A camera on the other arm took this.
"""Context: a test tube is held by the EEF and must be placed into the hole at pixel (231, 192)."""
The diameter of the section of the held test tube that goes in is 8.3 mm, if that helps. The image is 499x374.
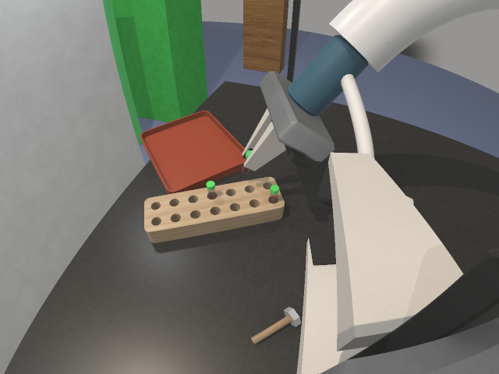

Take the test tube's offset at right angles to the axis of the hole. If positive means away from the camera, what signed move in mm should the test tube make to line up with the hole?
-19 mm
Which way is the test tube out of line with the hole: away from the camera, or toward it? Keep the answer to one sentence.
It is out of line away from the camera.
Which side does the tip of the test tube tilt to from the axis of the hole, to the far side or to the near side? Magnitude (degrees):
Unclear from this view: probably between 6° to the near side and 35° to the far side. A closer look or another angle would help.
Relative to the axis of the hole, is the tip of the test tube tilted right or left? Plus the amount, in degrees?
Can't tell exactly from this view: probably between 33° left and 2° left. I'd look again from closer, or from another side.
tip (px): (244,172)
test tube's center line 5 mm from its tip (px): (245,170)
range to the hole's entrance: 33.2 cm
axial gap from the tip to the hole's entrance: 13 mm
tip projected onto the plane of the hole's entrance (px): (244,180)
